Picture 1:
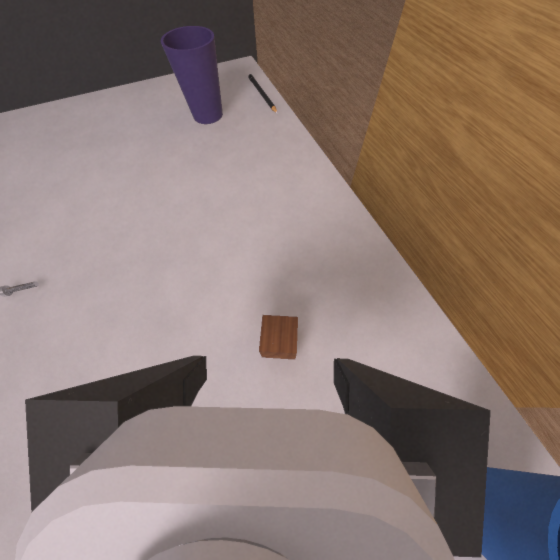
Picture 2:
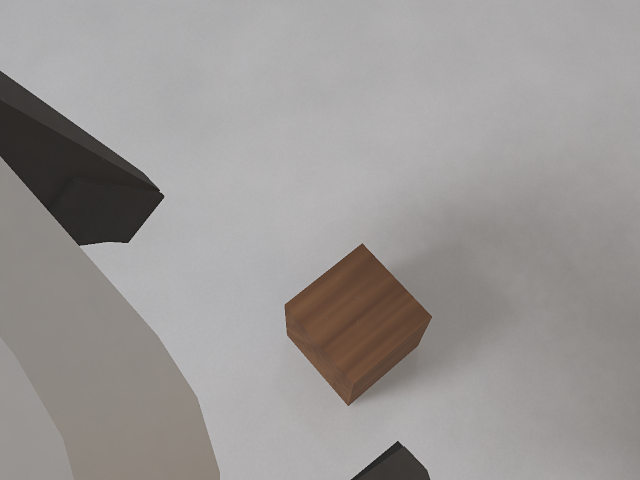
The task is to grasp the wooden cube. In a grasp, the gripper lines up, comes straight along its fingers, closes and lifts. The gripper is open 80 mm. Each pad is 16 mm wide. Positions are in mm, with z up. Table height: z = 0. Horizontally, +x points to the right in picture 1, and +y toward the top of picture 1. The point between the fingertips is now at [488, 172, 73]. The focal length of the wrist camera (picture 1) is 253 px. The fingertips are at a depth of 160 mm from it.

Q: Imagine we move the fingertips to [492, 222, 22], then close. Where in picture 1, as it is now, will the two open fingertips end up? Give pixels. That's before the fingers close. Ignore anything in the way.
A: [234, 316] and [323, 318]

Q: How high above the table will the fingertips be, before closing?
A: 22 mm

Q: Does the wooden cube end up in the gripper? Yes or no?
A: Yes

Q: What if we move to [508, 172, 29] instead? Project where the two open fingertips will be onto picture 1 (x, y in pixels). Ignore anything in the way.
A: [247, 375] and [350, 377]

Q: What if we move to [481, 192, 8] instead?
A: [222, 353] and [311, 355]

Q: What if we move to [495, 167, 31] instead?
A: [230, 382] and [335, 384]

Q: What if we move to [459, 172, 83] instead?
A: [154, 365] and [288, 368]
